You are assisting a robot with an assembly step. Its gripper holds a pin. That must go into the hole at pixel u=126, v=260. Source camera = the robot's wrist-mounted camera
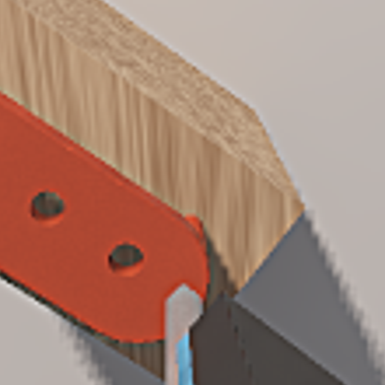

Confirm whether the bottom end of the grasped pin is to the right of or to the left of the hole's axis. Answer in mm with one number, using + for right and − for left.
9.7
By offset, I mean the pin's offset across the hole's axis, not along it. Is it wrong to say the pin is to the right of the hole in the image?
No
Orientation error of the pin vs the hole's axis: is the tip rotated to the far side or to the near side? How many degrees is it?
Far side, 1°
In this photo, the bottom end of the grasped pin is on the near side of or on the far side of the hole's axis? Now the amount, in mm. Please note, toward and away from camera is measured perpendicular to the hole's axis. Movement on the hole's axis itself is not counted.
Far side, 0.5 mm
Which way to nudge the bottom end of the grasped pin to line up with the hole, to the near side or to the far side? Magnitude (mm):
Near side, 0.5 mm
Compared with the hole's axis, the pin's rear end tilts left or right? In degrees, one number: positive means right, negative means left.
-1
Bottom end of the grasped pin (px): (183, 286)
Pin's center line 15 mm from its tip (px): (184, 322)
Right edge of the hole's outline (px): (143, 260)
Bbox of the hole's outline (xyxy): [108, 243, 143, 276]
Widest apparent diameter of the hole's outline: 35 px
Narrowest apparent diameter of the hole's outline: 33 px
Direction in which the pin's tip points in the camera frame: [0.01, -0.34, 0.94]
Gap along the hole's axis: 11.6 mm
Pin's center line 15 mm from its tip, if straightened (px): (186, 324)
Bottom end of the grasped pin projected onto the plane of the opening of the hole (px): (180, 262)
